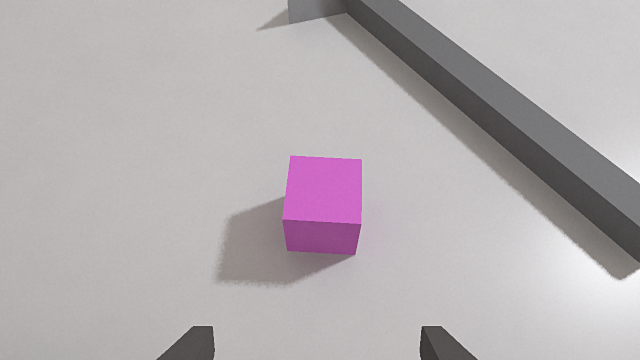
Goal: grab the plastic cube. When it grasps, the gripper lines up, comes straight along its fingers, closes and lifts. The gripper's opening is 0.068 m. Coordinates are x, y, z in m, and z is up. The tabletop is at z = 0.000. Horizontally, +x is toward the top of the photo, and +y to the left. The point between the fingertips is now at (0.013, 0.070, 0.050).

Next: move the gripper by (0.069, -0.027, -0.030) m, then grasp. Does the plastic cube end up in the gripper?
No

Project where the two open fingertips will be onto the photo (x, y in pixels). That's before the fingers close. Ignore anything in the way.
(302, 201) and (443, 201)

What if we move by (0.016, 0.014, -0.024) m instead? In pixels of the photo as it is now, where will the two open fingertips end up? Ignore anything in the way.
(196, 309) and (366, 309)

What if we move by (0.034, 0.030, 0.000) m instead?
(145, 243) and (327, 243)
